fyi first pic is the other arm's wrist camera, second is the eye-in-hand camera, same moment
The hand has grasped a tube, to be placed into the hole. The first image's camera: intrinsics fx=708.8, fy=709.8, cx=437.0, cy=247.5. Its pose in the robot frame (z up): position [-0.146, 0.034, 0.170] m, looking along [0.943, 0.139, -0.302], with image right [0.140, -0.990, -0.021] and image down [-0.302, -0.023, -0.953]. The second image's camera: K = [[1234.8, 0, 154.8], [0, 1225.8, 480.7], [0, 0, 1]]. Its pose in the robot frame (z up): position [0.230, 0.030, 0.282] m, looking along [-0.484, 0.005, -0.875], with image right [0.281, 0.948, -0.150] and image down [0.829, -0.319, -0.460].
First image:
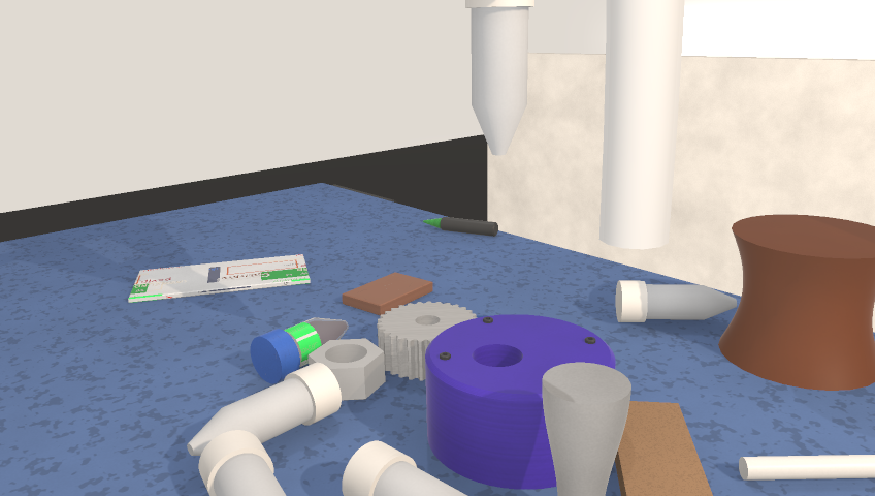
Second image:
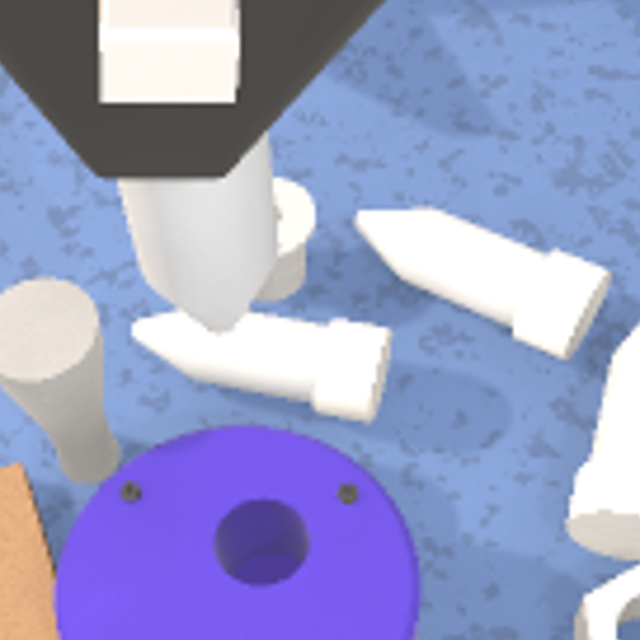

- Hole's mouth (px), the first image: (497, 355)
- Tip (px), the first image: (498, 154)
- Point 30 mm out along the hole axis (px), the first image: (497, 286)
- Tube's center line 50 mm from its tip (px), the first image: (499, 13)
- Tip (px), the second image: (221, 321)
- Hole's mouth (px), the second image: (261, 541)
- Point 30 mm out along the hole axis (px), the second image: (250, 477)
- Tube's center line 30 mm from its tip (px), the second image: (198, 195)
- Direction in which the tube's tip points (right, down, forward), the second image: [0.15, 0.46, 0.88]
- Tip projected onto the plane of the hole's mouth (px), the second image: (260, 541)
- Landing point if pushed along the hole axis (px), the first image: (497, 355)
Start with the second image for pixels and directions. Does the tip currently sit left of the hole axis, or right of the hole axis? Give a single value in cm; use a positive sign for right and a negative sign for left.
0.0
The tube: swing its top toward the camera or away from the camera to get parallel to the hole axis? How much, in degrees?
0 deg
